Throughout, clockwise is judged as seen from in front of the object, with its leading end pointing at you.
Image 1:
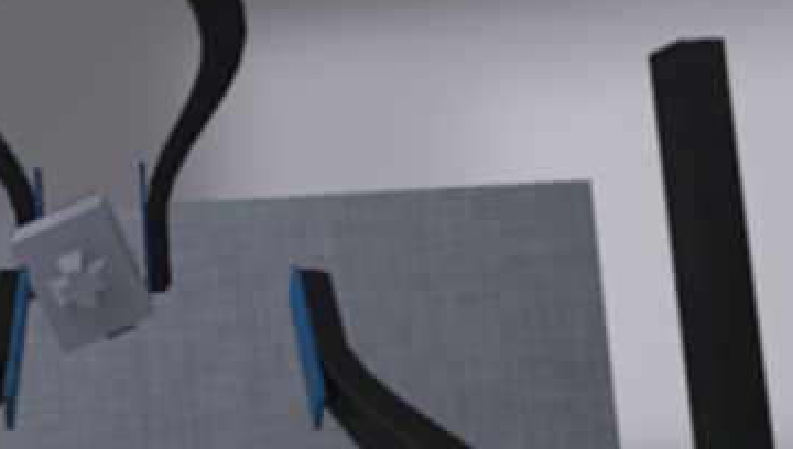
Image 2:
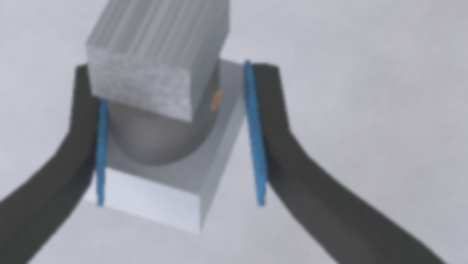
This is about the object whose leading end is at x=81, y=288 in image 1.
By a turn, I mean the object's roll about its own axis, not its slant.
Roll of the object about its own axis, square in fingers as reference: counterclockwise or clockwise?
Counterclockwise
